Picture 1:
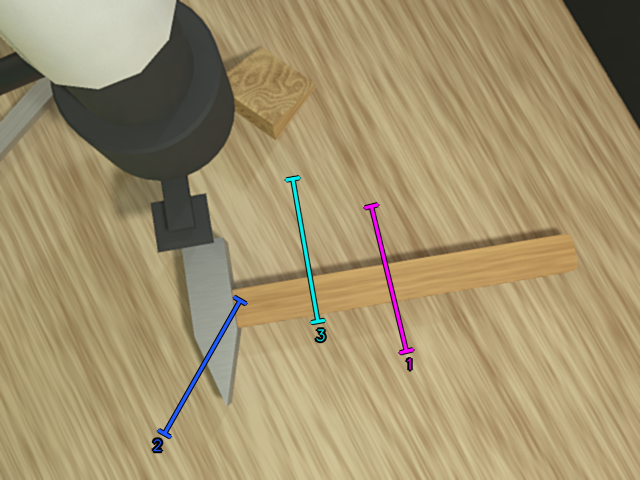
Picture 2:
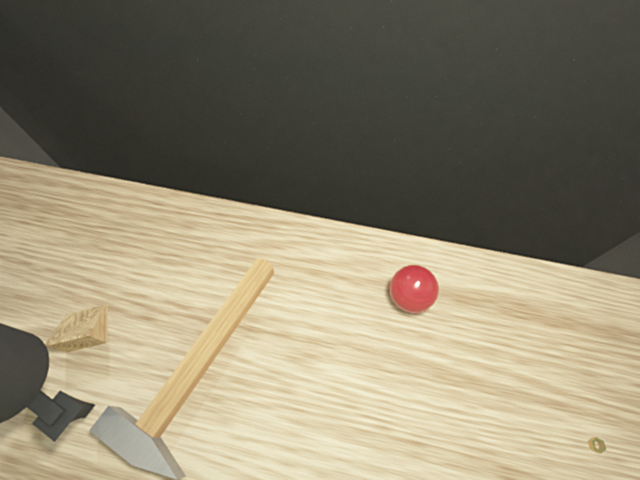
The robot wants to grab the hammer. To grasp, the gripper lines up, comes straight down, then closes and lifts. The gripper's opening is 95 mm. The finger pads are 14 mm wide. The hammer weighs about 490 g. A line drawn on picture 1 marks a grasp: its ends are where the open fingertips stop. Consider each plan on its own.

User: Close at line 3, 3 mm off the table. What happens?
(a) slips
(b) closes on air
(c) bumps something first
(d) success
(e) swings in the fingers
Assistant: e

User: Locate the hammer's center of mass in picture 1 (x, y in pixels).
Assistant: (238, 303)

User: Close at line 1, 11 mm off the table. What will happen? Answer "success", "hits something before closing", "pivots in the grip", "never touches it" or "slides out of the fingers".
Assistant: pivots in the grip
